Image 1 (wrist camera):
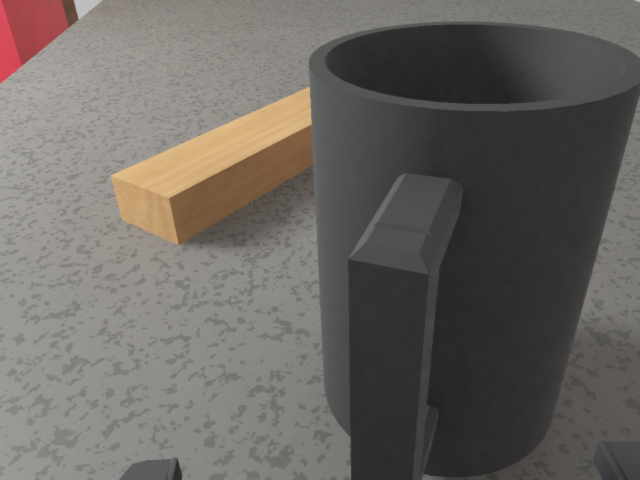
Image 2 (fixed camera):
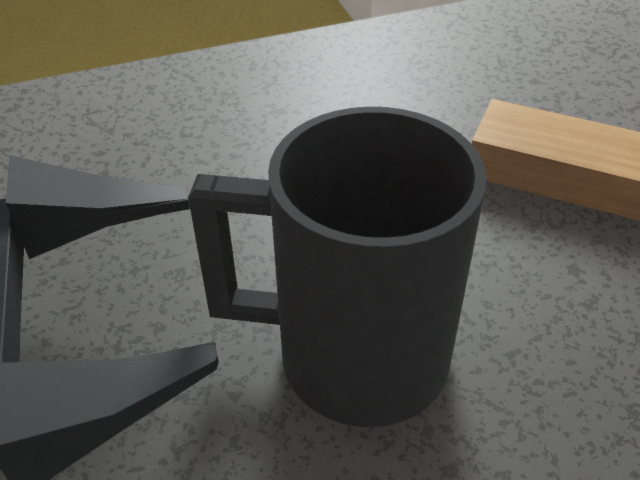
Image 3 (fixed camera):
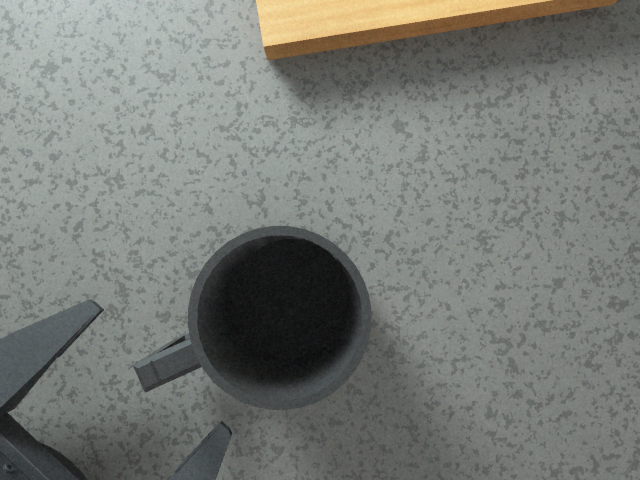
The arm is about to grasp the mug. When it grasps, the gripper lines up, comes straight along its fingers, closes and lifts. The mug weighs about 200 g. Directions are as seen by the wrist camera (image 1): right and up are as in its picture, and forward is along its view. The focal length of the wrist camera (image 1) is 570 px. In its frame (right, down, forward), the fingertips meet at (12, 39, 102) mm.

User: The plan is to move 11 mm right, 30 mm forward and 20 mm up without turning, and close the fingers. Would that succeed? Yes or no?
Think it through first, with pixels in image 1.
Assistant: Open fingertips: (259, 327) and (578, 314)
Their height above the table: 43 mm
Way in: clear.
The fingers overlap it by 36 mm from their tips.
Width at the pads: 52 mm
Once gripped, the pads press on it head-on.
Weight: about 200 g
Center of mass: (442, 276)
The pads can hold that.
Answer: Yes

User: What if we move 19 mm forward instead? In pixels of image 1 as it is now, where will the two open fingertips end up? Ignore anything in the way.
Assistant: (203, 430) and (551, 416)

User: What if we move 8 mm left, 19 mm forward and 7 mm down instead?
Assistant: (166, 462) and (515, 448)

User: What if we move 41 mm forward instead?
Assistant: (220, 400) and (515, 388)

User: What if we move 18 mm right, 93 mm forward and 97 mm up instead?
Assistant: (300, 74) and (517, 65)

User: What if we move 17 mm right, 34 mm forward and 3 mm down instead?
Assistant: (287, 421) and (598, 408)
